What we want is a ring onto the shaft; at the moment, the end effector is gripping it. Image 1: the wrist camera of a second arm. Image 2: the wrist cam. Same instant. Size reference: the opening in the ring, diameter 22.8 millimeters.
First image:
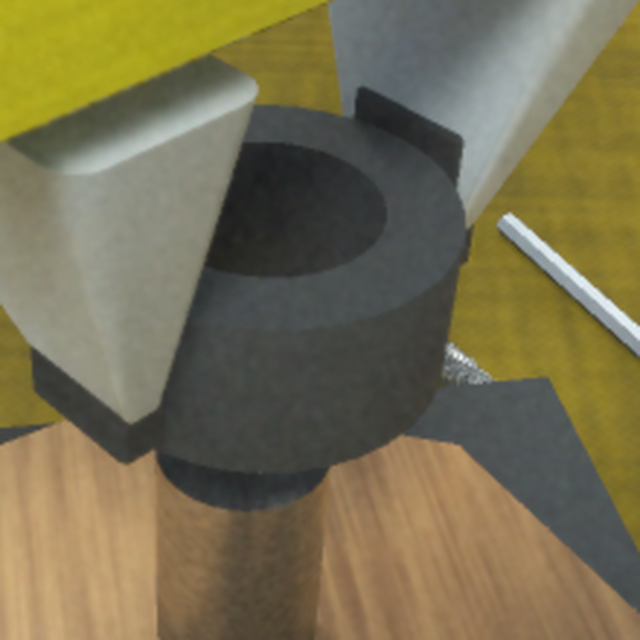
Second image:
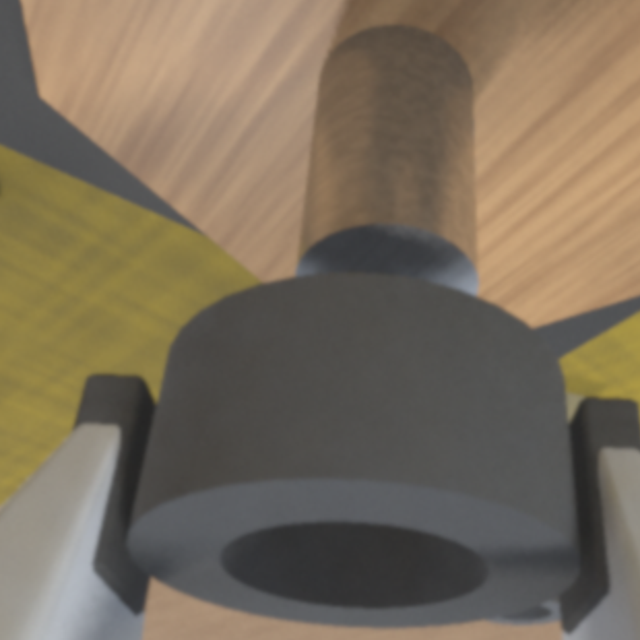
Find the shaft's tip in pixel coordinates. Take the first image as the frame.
(243, 447)
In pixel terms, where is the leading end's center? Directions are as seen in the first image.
(258, 346)
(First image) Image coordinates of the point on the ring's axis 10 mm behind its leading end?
(262, 267)
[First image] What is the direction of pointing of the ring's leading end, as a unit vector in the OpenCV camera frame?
[-0.01, 0.77, 0.64]
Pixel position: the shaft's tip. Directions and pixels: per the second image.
(386, 286)
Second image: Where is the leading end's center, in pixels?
(365, 395)
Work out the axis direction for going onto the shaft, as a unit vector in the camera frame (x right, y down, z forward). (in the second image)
[0.03, -0.86, 0.51]
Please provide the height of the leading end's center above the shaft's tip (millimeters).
13.3
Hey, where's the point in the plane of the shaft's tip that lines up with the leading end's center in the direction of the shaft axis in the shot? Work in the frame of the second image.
(372, 285)
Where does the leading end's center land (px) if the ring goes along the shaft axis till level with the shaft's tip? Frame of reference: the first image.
(253, 440)
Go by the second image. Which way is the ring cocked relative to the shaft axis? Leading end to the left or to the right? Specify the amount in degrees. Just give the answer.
0°
